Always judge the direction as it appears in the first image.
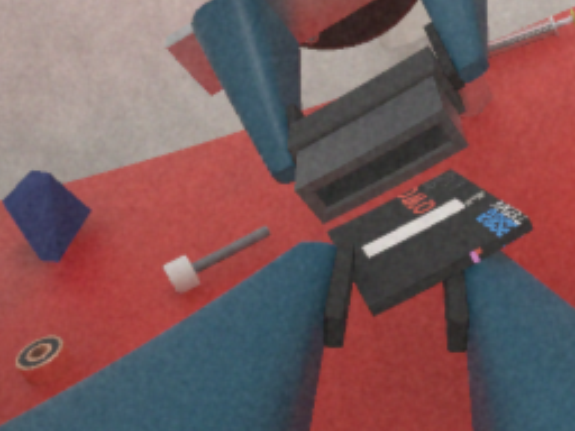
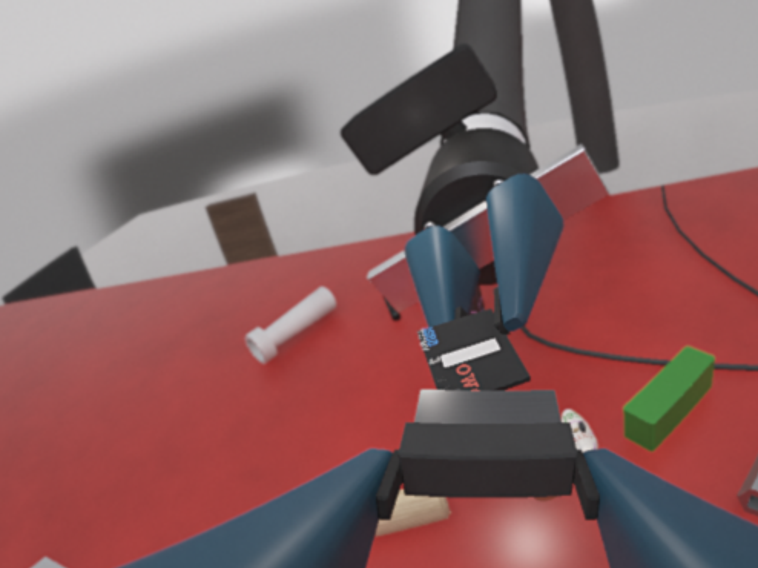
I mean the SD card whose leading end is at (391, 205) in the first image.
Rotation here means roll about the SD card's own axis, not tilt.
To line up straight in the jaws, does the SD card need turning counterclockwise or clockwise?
Clockwise

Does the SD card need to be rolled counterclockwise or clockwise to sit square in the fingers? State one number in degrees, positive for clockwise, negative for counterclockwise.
26
